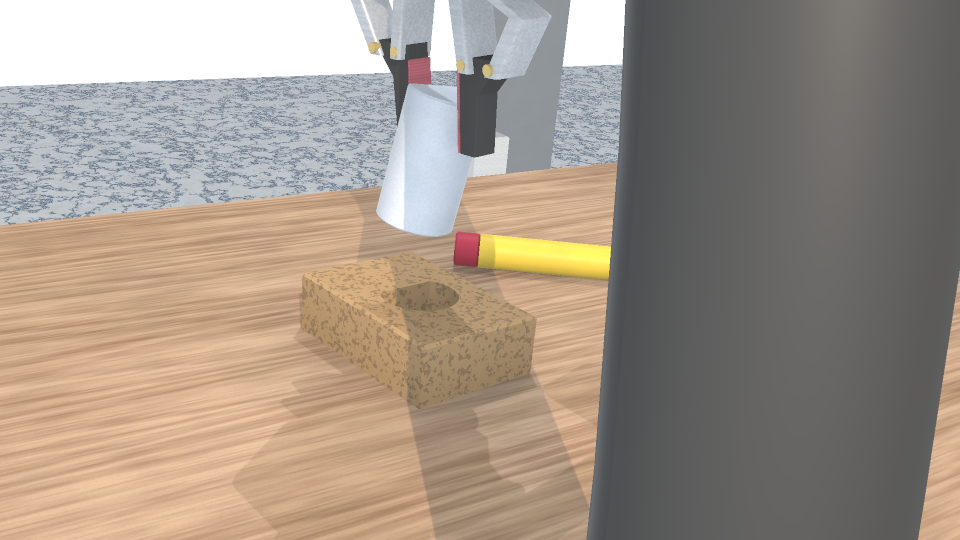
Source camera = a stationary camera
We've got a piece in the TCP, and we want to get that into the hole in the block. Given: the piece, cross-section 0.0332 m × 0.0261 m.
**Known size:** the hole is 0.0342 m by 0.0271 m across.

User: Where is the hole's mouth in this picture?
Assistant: (419, 294)
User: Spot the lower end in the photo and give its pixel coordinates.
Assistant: (414, 221)
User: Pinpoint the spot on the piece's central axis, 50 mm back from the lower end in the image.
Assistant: (444, 108)
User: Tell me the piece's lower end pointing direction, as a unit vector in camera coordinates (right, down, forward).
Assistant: [-0.27, 0.89, 0.36]
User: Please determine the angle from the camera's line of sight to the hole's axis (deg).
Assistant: 67°
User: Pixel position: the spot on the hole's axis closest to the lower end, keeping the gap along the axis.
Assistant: (425, 223)
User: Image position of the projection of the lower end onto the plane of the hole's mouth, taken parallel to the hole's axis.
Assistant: (408, 292)
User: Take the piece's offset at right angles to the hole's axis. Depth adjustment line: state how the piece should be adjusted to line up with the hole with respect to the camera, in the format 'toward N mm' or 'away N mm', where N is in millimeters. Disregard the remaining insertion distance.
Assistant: toward 2 mm
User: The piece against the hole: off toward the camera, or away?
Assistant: away
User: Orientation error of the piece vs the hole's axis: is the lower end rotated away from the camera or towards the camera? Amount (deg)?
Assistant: away, 1°
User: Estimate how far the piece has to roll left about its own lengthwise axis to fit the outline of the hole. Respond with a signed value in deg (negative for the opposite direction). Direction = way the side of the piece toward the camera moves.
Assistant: 0
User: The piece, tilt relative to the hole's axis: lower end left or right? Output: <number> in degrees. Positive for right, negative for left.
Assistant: -10
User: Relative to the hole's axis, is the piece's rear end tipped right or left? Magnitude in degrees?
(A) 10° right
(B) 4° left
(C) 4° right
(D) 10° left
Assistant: A
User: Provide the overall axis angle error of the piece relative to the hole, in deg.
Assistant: 10°
